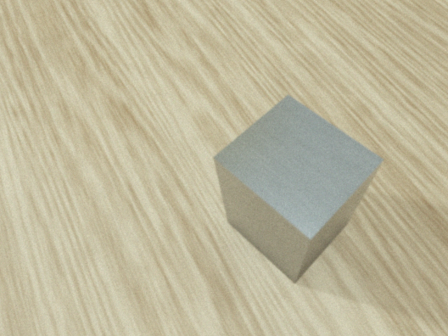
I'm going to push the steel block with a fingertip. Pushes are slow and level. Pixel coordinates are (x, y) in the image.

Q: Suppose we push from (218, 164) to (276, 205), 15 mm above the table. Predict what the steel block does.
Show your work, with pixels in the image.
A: In the image, it goes mostly right.
The center of mass is at (291, 196). Projected to the push's height, it's at (288, 213).
The push's line passes through the center of mass.
Pushing right, through the center of mass, slides it with almost no turn.
Answer: It slides along with almost no turn.
